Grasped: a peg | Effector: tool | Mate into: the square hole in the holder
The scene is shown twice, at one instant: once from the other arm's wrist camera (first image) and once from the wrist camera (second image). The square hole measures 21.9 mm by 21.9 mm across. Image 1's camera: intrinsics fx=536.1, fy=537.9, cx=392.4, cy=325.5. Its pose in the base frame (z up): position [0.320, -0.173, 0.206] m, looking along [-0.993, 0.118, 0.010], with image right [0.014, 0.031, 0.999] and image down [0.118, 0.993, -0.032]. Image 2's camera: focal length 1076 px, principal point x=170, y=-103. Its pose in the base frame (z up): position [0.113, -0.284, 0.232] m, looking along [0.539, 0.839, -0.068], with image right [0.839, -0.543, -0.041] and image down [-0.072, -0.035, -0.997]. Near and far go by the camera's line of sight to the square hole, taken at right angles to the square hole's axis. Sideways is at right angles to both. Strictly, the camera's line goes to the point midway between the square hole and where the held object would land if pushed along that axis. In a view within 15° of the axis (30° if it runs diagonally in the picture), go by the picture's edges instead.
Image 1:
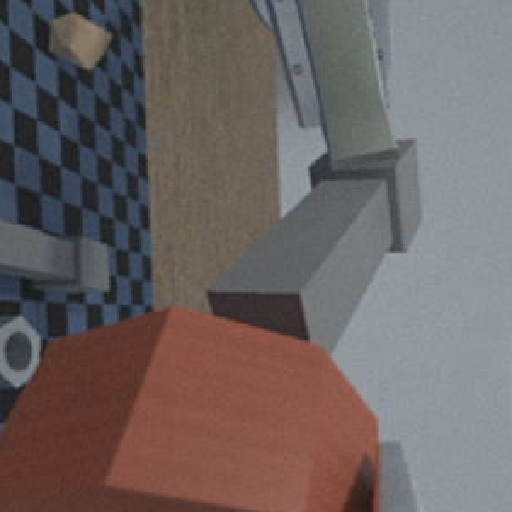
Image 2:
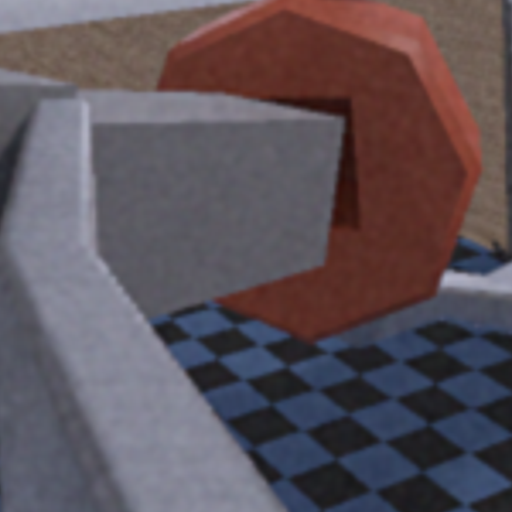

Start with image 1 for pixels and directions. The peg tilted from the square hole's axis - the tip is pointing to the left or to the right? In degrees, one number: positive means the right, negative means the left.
-17

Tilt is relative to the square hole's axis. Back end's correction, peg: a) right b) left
b

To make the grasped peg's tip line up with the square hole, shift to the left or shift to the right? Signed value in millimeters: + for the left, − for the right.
+3

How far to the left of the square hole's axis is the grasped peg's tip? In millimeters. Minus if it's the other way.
-3

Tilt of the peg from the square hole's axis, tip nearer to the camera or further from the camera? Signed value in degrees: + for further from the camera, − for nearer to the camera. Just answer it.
-11

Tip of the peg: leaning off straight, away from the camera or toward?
Toward

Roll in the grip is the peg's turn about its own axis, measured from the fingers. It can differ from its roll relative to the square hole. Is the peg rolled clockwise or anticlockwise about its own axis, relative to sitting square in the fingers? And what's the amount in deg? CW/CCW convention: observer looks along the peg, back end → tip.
Clockwise, 10 deg

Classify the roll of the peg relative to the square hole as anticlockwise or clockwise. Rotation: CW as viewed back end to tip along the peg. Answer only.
Clockwise
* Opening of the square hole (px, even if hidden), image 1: x=229, y=410
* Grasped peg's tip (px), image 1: x=263, y=335
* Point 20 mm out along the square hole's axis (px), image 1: x=249, y=328
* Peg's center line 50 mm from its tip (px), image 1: x=336, y=239
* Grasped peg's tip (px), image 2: x=269, y=175
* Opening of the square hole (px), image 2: x=289, y=163
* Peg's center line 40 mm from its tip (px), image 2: x=122, y=193
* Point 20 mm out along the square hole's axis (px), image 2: x=269, y=201
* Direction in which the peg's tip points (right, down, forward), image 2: [0.51, 0.17, 0.84]
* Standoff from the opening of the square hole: 18 mm
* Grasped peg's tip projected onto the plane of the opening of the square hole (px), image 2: x=287, y=143
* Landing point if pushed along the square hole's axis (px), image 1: x=247, y=411
